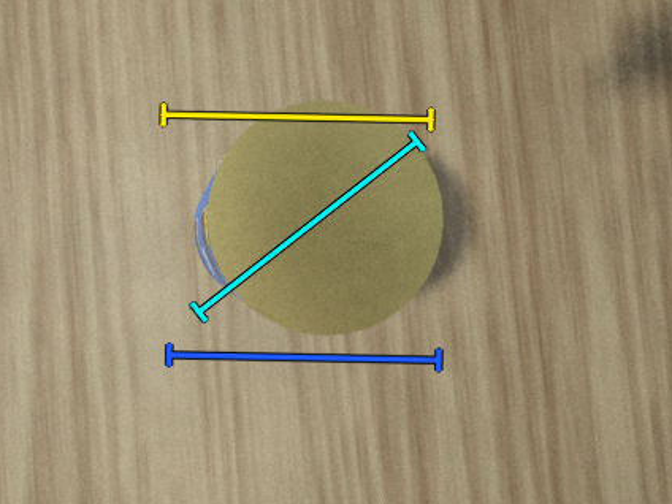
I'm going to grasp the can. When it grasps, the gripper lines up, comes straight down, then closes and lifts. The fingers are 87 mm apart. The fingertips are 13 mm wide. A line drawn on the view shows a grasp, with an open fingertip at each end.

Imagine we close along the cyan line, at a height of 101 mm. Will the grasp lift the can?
Yes.
